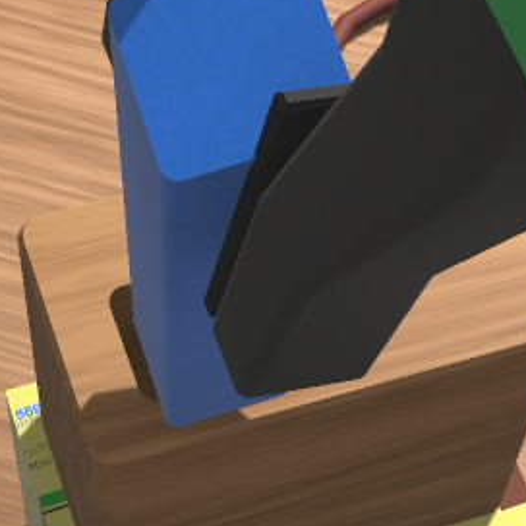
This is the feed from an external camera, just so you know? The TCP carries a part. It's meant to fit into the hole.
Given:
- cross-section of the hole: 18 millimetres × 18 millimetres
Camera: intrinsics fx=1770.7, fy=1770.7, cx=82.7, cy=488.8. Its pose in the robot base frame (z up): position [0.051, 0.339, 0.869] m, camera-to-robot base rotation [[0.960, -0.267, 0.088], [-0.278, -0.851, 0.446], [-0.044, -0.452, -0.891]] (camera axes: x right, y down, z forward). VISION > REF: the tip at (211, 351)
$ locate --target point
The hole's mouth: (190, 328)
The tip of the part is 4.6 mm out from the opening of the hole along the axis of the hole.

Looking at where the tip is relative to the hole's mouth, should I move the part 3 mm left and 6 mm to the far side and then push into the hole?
No. Swing the part's upper end 16° to the far side, pivoting on its tip. Then make that move, and guide it straight in.
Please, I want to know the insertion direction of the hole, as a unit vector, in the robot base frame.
[0.00, 0.00, -1.00]
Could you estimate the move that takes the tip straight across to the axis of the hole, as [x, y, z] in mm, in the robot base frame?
[-0.5, 6.7, 0.0]
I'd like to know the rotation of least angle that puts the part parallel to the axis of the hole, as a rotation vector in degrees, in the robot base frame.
[-15, 5, 0]
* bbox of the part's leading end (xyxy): [130, 273, 292, 430]
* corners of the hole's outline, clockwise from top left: (104, 290), (235, 255), (280, 367), (144, 405)
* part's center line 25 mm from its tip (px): (215, 292)
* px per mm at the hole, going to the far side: 6.6
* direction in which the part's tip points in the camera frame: [0.05, 0.18, 0.98]
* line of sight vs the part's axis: 15°
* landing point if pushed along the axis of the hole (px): (210, 370)
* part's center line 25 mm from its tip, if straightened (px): (215, 235)
